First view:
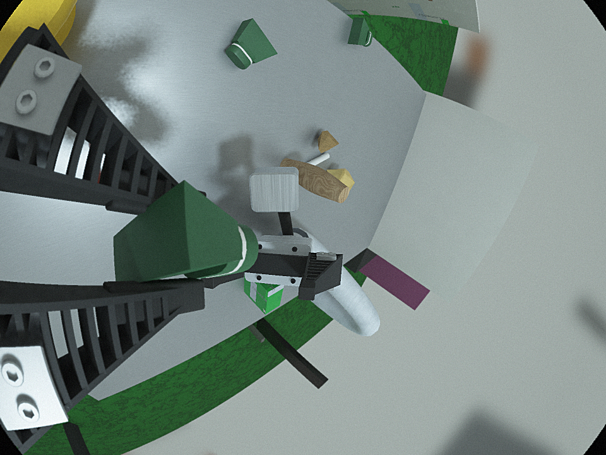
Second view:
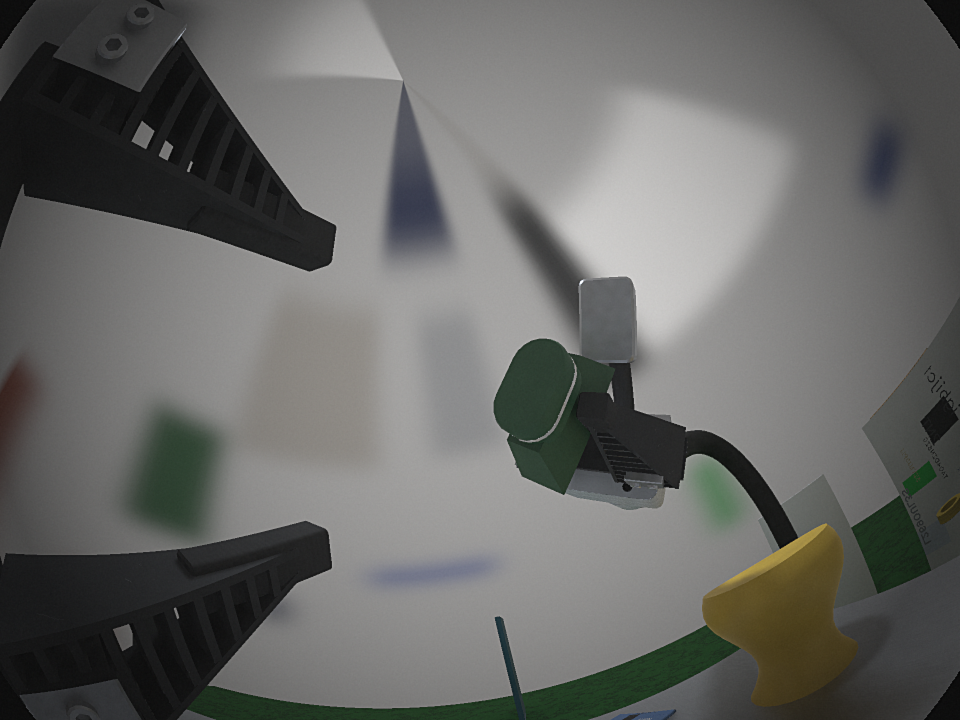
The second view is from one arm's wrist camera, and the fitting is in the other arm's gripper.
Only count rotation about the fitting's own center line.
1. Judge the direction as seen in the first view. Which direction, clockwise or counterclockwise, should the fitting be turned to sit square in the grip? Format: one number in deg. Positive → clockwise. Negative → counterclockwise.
13
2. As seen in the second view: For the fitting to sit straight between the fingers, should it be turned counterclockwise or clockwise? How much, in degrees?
Counterclockwise, 13°
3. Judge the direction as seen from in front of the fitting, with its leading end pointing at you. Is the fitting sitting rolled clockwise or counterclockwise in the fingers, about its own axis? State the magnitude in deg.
Clockwise, 13°
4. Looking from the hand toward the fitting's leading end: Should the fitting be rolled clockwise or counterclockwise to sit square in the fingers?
Clockwise
